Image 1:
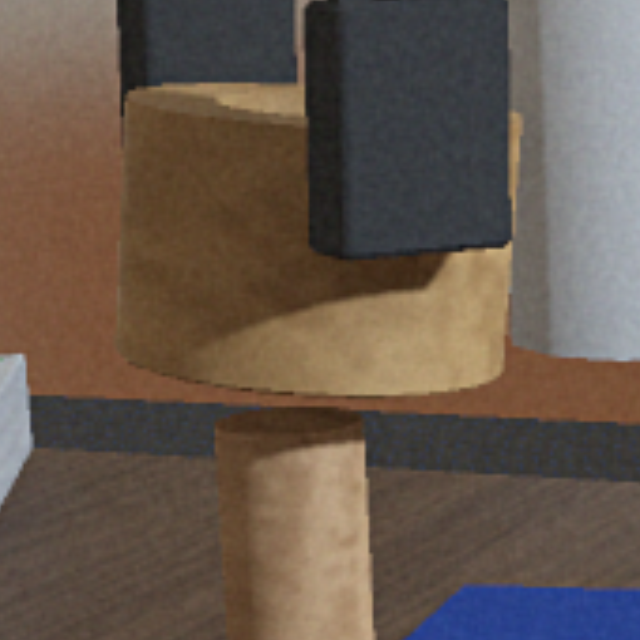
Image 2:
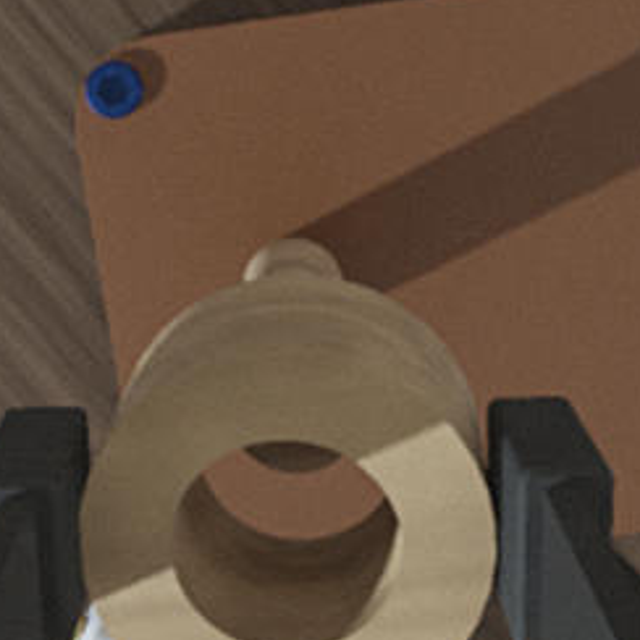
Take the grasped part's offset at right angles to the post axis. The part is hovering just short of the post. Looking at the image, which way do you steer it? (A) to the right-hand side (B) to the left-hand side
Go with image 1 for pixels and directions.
B

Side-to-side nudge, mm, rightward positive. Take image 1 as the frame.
-1.9 mm

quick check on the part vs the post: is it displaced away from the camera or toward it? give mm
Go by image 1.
away from the camera, 1.0 mm

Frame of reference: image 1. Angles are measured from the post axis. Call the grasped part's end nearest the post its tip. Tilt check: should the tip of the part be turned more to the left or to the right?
right
